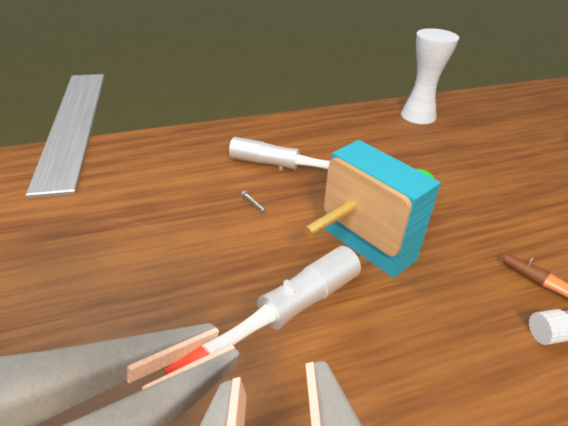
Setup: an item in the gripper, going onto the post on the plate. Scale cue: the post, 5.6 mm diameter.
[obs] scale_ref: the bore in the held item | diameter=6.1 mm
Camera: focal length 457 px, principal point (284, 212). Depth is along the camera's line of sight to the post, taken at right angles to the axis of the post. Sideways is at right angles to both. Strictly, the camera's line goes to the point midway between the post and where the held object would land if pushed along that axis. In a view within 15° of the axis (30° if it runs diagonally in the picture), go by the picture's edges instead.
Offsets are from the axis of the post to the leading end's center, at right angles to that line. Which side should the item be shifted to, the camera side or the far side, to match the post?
The far side, 16.2 mm.

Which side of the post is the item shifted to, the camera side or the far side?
The camera side, 16.2 mm.

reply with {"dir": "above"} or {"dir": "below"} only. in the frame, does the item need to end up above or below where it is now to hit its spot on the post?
{"dir": "above"}

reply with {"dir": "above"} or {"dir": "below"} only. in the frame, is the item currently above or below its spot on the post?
{"dir": "below"}
